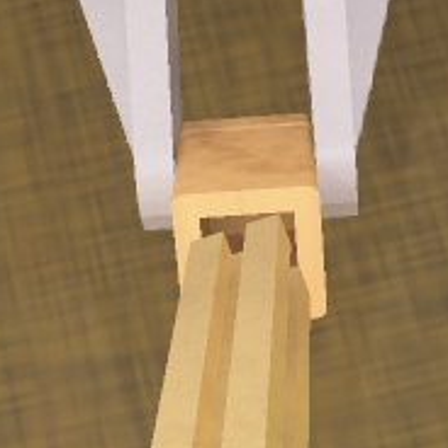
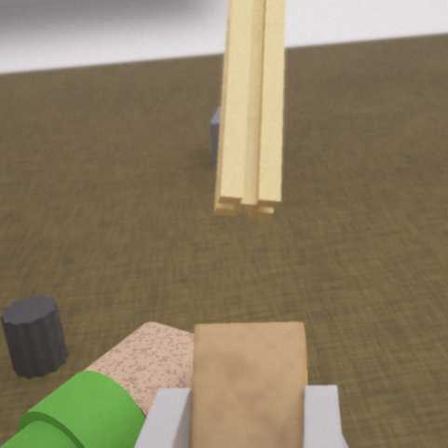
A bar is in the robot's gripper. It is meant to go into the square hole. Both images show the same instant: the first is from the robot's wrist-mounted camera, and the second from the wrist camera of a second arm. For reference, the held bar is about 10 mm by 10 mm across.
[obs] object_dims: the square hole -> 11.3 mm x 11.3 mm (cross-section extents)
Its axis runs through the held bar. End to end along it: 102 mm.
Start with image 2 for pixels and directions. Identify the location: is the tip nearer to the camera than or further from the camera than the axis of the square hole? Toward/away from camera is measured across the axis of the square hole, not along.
Nearer

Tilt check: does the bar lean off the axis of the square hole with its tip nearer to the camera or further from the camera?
Further

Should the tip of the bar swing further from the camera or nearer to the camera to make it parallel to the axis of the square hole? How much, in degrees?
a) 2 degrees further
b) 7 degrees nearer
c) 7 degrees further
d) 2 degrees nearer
d

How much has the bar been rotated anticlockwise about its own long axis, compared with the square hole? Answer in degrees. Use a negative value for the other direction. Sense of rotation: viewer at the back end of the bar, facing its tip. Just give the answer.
+16

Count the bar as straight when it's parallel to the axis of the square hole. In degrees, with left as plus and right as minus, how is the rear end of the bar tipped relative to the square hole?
-2°

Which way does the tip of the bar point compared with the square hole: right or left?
Left
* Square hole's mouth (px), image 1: (250, 257)
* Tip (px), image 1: (250, 268)
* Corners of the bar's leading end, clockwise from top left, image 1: (190, 241), (279, 213), (310, 295), (222, 322)
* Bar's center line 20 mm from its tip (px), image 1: (242, 350)
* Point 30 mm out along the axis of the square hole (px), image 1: (250, 378)
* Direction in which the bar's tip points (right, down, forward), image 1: [0.03, -0.37, 0.93]
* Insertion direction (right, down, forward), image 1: [-0.01, -0.40, 0.92]
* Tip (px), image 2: (246, 208)
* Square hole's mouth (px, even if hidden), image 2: (253, 333)
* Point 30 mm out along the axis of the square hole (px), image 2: (254, 172)
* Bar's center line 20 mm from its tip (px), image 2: (250, 104)
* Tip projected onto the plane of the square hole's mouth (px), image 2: (244, 324)
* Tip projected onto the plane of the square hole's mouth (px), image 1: (250, 197)
